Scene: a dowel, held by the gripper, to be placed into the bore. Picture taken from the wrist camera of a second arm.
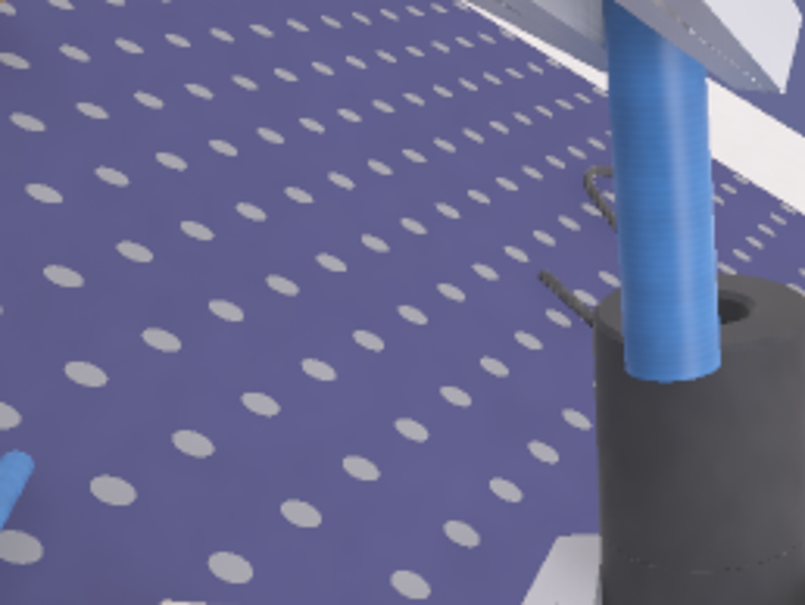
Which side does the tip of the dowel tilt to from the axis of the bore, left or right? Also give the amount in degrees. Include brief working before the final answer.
Tip at (672, 364)
10 mm back along its center line: (663, 200)
If it were straight, that would be at (670, 201)
The difference has a component of 6.3 px left
At about 17.53 px/mm, that's 6.3 / 17.53 = 0.4 mm
Its tail end leans asin(0.4 / 10) = 2° that way, so its tip points right
=> 2° right
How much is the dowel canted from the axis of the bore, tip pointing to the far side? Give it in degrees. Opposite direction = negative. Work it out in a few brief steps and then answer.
If it were straight, the dowel would be seen about 68° from end-on
It's seen about 70° from end-on
Its tail end leans 70 - 68 = 2° to the far side, so its tip points to the near side
=> -2
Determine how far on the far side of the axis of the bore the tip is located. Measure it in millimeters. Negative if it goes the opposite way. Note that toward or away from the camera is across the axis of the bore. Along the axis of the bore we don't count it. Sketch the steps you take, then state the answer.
Tip at (672, 364), bore at (703, 306)
Gap along the axis ≈ 0.3 mm
Pushed straight in, it lands at (673, 369)
Its miss has a component of 62.2 px to the near side
Scale that way ≈ 5.81 px/mm
Offset = 62.2 / 5.81 = 10.7 mm
=> -10.7
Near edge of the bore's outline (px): (704, 323)
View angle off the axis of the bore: 70°
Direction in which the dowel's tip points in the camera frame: [0.03, 0.97, 0.25]
